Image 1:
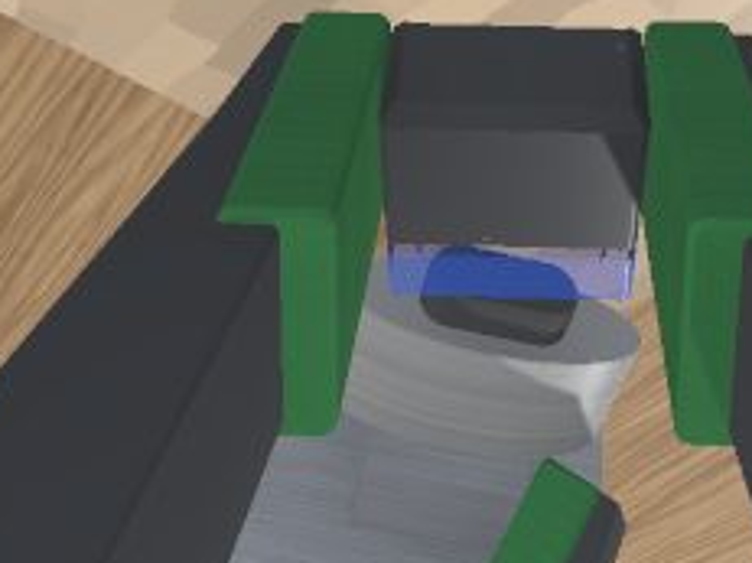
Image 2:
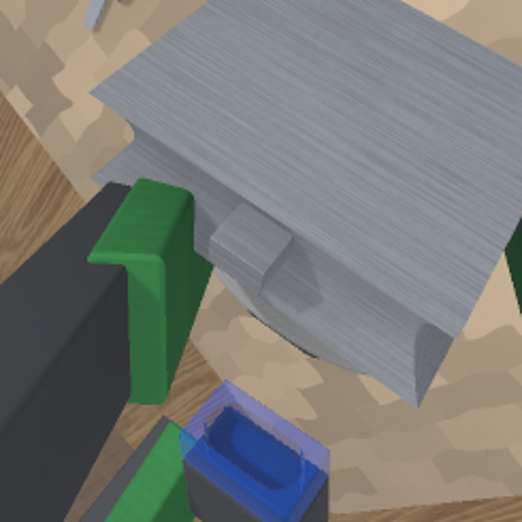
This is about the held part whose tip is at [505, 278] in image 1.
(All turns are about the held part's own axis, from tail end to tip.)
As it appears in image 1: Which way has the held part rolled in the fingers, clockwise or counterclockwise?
Counterclockwise
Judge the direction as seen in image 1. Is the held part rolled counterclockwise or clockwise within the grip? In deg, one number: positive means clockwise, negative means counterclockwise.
-29
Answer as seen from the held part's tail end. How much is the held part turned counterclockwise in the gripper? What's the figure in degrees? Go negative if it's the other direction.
-29
